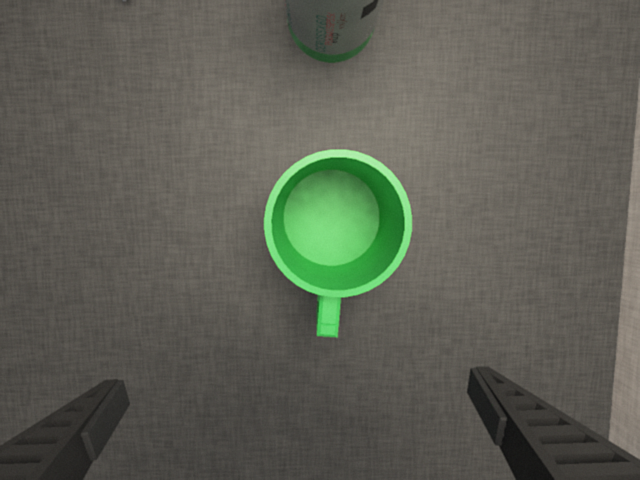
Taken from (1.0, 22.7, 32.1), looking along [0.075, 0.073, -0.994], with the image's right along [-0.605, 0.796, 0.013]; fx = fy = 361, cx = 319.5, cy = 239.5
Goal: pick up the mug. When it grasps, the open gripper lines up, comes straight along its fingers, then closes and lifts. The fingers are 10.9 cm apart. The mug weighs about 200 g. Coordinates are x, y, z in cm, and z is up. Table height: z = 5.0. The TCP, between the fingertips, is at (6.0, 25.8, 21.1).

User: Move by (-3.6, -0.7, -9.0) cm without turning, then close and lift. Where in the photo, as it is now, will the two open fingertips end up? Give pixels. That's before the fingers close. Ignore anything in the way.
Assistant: (237, 250) and (431, 244)

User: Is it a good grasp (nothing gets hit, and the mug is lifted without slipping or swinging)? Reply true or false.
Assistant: true

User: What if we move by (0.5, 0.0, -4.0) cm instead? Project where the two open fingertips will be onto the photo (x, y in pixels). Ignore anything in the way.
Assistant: (168, 352) and (421, 343)

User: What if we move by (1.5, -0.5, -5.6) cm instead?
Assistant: (161, 347) and (390, 339)

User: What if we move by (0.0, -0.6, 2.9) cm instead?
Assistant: (43, 440) and (499, 423)

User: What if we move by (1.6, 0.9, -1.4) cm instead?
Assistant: (143, 417) and (441, 407)
